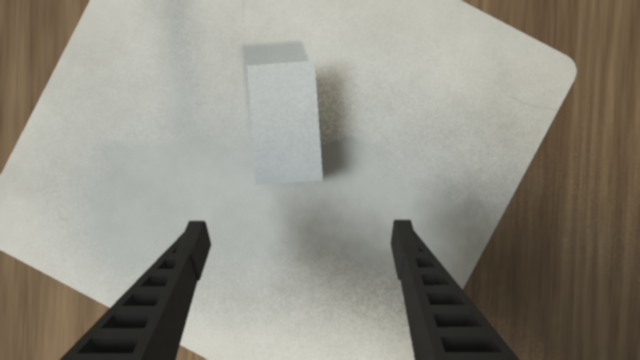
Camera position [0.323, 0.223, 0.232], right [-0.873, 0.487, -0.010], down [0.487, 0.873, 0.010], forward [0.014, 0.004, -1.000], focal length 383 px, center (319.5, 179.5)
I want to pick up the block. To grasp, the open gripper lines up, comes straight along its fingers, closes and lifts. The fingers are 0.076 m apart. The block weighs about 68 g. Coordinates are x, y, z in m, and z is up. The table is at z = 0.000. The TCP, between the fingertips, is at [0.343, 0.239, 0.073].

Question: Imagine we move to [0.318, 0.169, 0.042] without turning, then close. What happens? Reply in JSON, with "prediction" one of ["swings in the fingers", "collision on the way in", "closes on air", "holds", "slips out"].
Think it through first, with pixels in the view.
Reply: Open fingertips: [202, 76] and [355, 74]
Their height above the table: 0.042 m
Way in: clear.
Between the pads: nothing. They close 0.003 m short of it.
Answer: {"prediction": "closes on air"}

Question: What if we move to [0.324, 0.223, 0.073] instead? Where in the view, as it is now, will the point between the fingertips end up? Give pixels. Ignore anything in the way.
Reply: [320, 176]

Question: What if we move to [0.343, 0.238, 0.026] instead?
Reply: [304, 217]
